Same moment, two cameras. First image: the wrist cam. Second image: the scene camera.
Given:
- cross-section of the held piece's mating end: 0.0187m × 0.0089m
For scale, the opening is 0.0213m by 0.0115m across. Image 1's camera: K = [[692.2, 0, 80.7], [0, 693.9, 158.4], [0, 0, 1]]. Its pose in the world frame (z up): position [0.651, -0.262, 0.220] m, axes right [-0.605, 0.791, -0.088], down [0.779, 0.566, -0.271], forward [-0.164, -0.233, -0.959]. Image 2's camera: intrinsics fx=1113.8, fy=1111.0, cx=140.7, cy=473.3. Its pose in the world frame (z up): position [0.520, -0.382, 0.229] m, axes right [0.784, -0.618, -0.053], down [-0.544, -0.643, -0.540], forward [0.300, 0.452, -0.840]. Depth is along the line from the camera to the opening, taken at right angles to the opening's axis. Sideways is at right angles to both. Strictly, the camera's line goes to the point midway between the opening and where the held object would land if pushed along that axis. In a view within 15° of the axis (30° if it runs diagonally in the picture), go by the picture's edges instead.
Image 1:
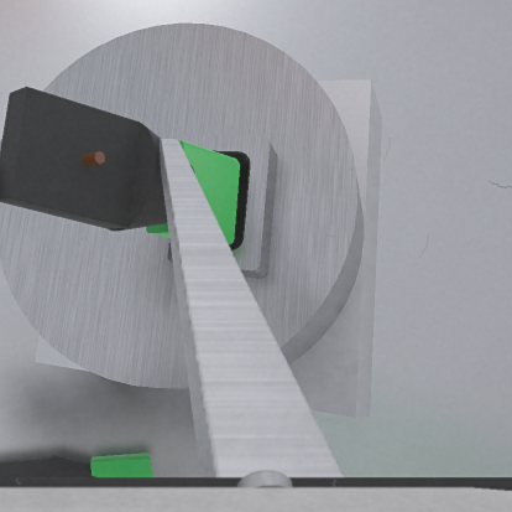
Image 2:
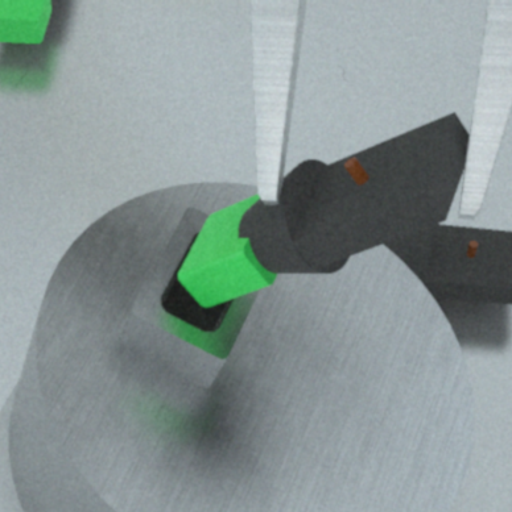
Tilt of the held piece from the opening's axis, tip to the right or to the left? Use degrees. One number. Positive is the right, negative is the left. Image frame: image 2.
-31
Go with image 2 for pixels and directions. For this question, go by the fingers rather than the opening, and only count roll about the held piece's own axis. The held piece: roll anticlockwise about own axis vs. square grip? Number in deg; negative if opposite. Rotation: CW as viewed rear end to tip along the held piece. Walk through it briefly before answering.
Across its tip, its midline runs from (193, 245) to (220, 276)
Square in the fingers, that would run from (191, 249) to (221, 273)
So it's rolled about 13° clockwise
Answer: -13
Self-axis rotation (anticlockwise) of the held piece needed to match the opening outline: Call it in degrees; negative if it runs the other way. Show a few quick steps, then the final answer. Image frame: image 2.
Across its tip, its midline runs from (193, 245) to (220, 276)
Matched to the opening, that would run from (193, 245) to (220, 276)
So it's rolled about 0°
Answer: 0
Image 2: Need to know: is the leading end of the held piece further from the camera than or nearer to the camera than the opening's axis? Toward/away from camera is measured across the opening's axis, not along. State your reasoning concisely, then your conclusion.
Image 2: tip at (206, 261), opening at (206, 280)
Image 1: tip at (222, 203), opening at (218, 199)
Let g be the gap along the axis, d the offset away from image 2's camera, and s the offset to the right in image 2
s ≈ -1.6 mm
In image 2 it looks 3.3 mm out along the axis: 0.63 g + 0.78 d = 3.3
In image 1 it looks -1.1 mm out along the axis: 0.32 g - 0.67 d + 0.67 s = -1.1
Solving: g = 3.3 mm, d = 1.6 mm
Answer: further
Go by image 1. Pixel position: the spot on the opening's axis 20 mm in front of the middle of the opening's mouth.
(196, 174)
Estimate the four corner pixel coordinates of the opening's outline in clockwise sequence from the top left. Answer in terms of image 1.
(198, 152), (249, 153), (240, 249), (187, 244)
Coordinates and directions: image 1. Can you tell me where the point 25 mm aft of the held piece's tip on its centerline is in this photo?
(132, 177)
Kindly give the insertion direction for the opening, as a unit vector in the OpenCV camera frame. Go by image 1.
[0.39, 0.30, 0.87]
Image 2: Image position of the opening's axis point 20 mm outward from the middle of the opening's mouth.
(239, 216)
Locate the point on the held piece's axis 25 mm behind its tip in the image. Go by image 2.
(310, 220)
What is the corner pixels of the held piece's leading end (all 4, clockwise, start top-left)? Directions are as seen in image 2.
(209, 214), (235, 246), (204, 308), (176, 277)
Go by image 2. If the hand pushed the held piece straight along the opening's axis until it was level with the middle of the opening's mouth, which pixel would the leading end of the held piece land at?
(201, 271)
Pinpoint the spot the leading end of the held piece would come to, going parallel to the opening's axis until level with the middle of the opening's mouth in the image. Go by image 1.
(225, 206)
